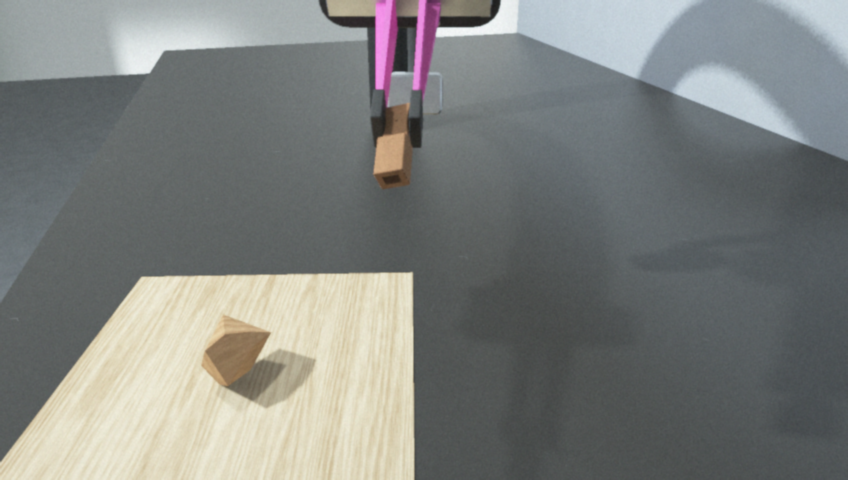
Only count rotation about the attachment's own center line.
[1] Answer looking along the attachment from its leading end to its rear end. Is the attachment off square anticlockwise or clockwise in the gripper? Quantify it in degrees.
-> Anticlockwise, 16 deg
